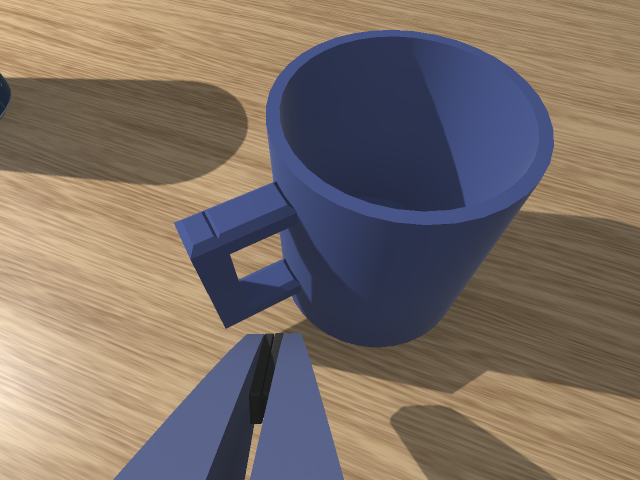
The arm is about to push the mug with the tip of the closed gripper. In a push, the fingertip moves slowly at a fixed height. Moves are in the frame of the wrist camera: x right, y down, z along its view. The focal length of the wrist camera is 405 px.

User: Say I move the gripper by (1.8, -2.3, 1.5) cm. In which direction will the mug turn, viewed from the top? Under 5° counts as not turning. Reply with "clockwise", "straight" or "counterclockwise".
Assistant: straight
